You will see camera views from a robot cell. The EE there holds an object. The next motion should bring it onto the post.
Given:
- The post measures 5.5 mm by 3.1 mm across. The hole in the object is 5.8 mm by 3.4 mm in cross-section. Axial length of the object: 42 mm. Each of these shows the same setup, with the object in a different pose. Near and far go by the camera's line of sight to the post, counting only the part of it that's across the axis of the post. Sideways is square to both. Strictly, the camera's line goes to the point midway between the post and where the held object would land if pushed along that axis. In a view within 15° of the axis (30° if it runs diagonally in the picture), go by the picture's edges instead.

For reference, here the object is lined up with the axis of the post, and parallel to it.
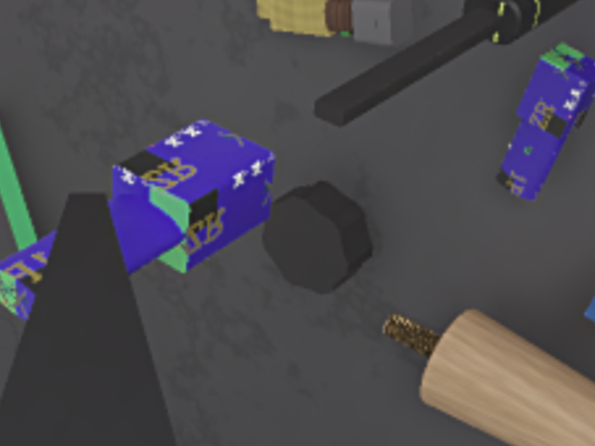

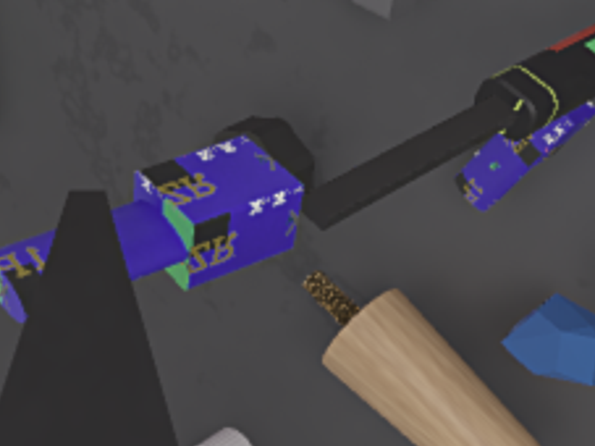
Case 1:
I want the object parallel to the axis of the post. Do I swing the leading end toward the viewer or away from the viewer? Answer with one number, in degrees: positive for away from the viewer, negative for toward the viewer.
8
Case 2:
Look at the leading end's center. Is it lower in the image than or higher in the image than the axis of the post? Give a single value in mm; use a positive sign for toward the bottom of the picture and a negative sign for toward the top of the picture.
-5.7

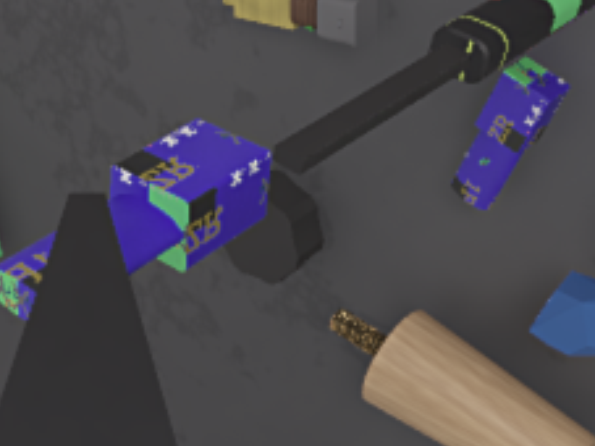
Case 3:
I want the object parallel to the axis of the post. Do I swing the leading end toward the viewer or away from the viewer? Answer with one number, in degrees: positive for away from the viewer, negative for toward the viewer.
-1
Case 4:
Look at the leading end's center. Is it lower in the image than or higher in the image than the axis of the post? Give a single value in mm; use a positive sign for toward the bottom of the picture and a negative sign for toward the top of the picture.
-3.4

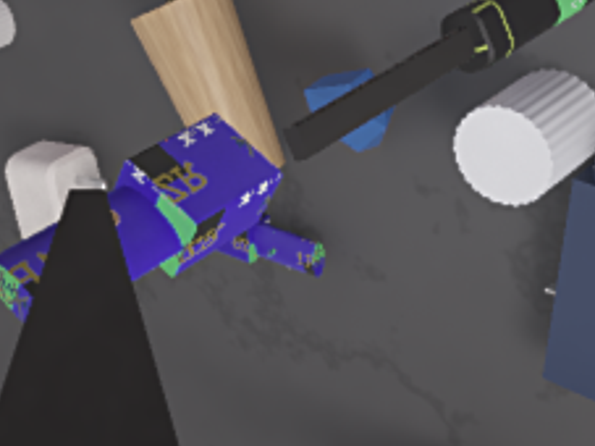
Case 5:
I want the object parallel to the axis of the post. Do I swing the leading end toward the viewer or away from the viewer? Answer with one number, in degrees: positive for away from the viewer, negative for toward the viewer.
0
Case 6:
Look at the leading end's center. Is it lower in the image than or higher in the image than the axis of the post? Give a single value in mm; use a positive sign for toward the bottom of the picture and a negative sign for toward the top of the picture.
-1.4

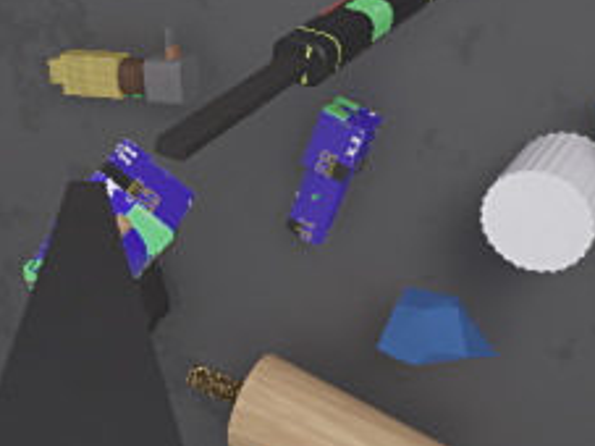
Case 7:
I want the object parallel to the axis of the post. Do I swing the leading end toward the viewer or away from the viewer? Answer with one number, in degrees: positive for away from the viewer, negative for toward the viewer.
-20
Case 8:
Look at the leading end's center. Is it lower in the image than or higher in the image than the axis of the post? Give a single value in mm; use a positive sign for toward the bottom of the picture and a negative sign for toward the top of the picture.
2.8

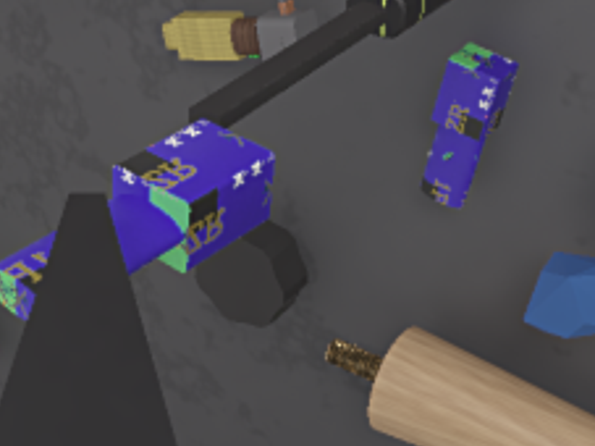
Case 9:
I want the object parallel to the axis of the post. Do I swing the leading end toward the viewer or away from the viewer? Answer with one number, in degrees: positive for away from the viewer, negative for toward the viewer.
3
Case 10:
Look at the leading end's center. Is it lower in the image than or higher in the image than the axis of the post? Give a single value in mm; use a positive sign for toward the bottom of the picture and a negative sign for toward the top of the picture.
8.2
